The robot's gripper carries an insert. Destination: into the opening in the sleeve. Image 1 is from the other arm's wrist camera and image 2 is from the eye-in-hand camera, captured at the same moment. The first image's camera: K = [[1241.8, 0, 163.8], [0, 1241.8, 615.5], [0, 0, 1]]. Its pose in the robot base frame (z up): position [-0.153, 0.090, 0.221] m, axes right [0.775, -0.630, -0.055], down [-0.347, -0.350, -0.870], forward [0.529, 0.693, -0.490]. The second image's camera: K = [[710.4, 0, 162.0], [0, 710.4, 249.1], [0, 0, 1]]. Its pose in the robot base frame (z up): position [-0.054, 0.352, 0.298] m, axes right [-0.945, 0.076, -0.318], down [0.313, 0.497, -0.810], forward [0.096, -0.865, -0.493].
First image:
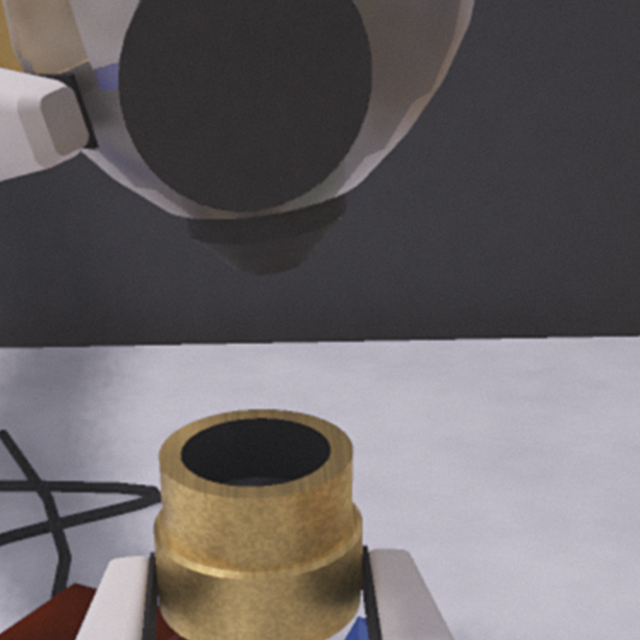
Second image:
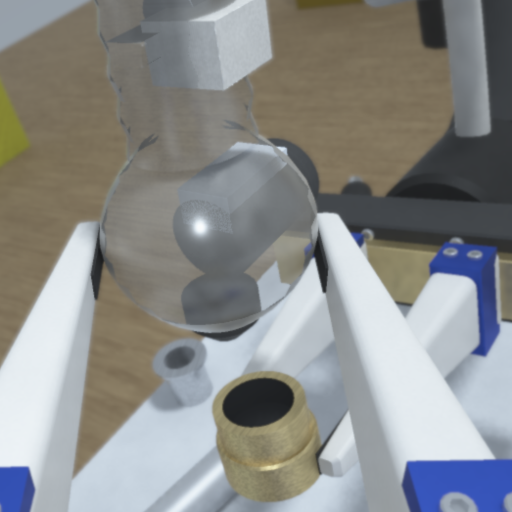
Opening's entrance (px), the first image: [255, 450]
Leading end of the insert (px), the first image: [271, 262]
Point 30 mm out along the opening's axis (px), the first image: [248, 227]
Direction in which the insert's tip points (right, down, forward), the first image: [0.16, 0.82, 0.55]
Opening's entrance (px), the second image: [257, 401]
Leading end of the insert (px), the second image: [226, 330]
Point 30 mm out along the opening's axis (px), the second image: [234, 313]
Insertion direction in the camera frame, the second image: [0.26, 0.86, 0.45]
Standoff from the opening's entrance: 25.0 mm
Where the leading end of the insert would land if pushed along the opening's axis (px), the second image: [246, 403]
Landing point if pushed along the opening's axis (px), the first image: [274, 443]

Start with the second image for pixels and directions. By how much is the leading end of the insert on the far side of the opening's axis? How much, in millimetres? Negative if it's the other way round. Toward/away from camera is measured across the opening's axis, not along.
0.4

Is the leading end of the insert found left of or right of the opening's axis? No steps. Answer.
Left

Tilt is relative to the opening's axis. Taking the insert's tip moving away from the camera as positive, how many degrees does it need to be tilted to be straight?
-3.9°

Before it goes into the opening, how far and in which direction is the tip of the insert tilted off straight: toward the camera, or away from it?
3.9° away from the camera

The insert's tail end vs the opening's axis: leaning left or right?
Right
